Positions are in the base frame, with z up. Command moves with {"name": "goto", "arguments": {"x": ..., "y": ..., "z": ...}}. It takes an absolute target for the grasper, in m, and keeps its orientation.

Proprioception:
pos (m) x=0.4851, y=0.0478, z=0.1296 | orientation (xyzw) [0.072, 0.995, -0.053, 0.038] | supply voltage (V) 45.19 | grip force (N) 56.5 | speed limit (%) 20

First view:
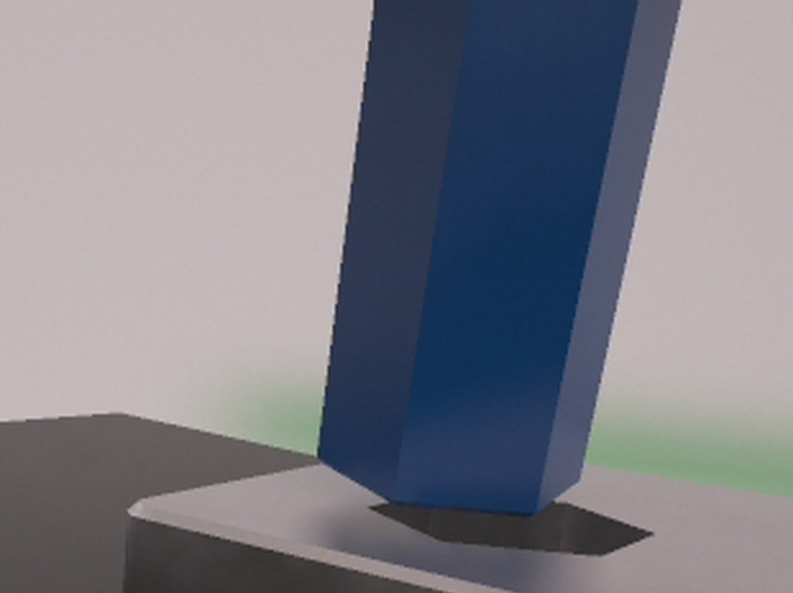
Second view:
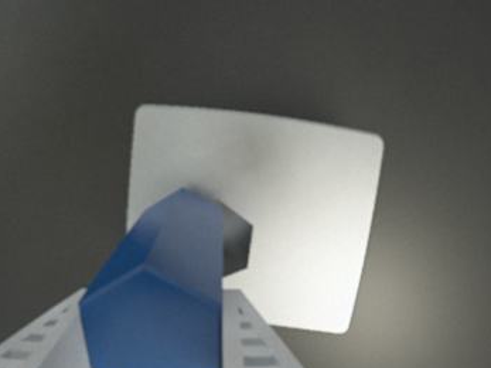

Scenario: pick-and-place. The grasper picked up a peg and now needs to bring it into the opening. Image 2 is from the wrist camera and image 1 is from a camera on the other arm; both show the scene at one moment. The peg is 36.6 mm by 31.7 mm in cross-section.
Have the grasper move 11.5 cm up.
{"name": "goto", "arguments": {"x": 0.4851, "y": 0.0478, "z": 0.2446}}
